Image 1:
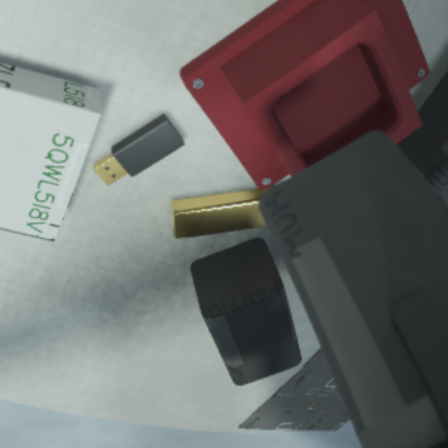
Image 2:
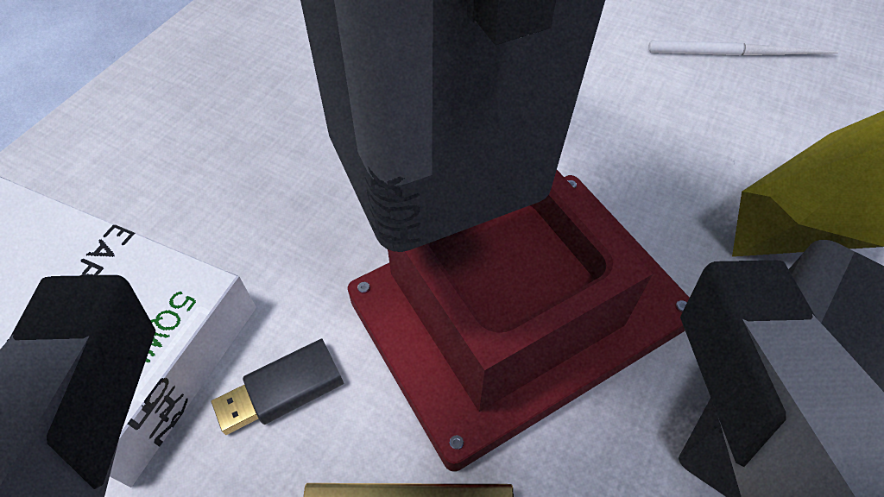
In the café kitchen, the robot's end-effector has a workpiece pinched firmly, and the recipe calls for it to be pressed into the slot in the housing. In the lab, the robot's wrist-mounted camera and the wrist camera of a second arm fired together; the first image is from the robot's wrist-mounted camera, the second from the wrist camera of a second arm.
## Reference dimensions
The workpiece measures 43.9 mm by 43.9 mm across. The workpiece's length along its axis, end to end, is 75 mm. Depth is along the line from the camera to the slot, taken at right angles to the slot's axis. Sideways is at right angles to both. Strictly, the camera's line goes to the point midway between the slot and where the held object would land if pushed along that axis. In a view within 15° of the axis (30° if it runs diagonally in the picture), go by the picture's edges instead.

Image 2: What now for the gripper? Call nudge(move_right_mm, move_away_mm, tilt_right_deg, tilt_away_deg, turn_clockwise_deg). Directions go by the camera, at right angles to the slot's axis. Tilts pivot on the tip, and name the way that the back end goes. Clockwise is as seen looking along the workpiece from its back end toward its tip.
nudge(22.7, 7.2, -2, 3, -6)
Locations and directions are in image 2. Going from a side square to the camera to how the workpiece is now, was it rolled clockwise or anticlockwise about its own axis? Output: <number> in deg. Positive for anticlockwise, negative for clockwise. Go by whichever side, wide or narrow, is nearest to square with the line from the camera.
+25
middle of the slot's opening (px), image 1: [342, 115]
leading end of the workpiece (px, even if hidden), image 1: [336, 207]
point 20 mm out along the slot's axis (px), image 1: [365, 141]
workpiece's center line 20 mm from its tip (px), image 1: [363, 251]
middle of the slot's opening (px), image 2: [513, 245]
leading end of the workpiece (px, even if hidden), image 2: [436, 157]
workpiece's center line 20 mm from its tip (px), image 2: [437, 98]
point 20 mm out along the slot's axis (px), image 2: [520, 205]
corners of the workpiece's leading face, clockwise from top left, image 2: [325, 123], [477, 75], [556, 194], [387, 257]
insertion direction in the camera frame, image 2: [0.01, 0.55, 0.83]
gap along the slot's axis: 46.0 mm
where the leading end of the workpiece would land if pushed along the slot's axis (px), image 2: [438, 259]
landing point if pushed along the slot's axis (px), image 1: [287, 134]
